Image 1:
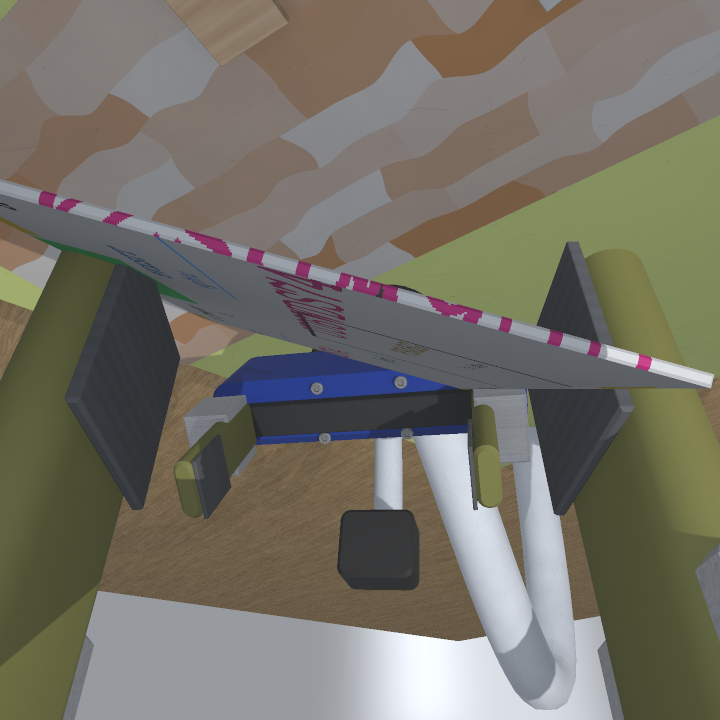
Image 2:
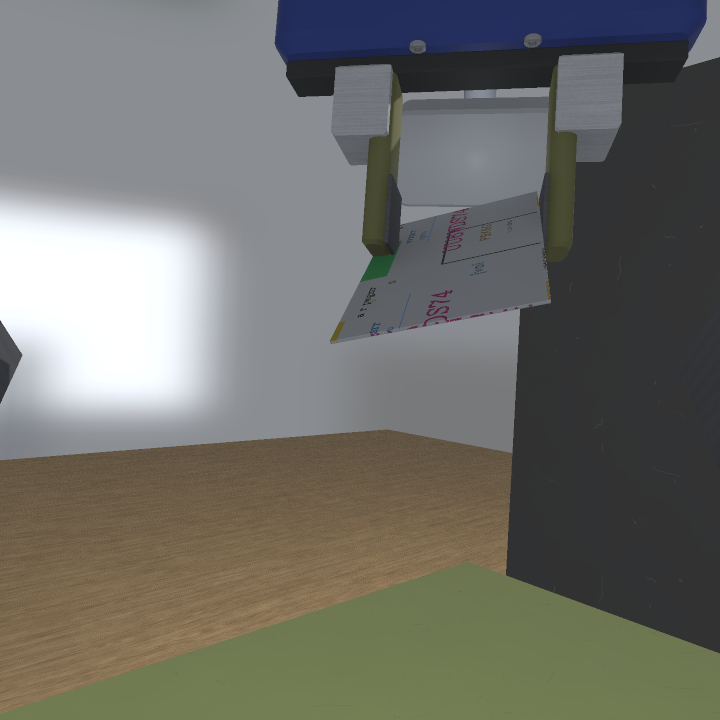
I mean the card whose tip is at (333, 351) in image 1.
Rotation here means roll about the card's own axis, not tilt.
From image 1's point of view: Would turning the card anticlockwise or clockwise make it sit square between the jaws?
anticlockwise
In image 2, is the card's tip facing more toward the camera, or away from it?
toward
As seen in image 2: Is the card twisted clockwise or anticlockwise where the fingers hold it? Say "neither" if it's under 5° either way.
anticlockwise
